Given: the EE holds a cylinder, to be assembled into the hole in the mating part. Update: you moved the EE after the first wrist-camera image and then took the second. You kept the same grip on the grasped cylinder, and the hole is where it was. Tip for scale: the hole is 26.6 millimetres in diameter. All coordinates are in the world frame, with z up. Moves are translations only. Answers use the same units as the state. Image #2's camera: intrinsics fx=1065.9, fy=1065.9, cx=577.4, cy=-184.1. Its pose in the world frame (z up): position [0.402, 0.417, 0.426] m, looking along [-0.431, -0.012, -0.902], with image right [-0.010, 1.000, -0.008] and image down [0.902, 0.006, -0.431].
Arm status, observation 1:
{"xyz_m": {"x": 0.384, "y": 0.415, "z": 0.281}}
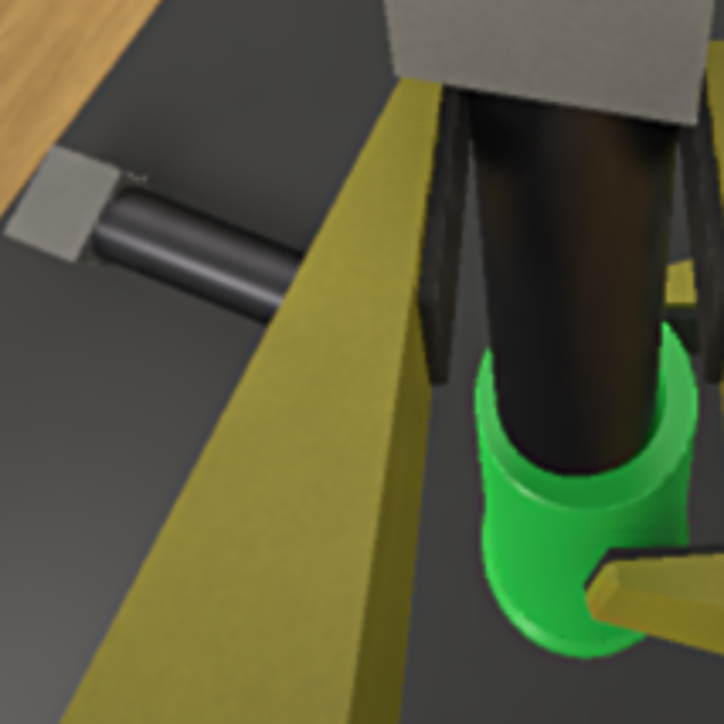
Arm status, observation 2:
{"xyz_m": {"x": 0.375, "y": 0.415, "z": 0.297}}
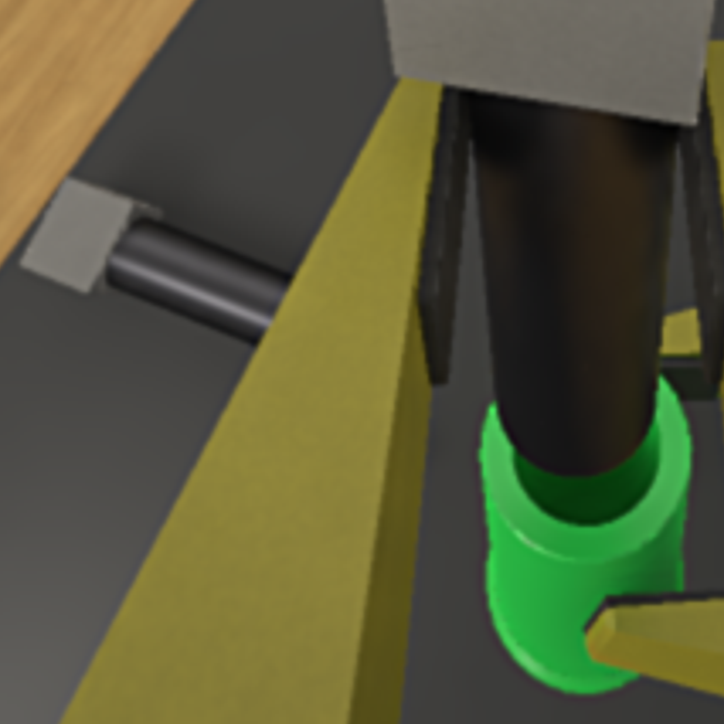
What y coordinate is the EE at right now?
0.415 m
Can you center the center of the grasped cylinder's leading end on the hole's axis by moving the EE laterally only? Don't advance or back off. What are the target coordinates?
{"x": 0.369, "y": 0.417, "z": 0.294}
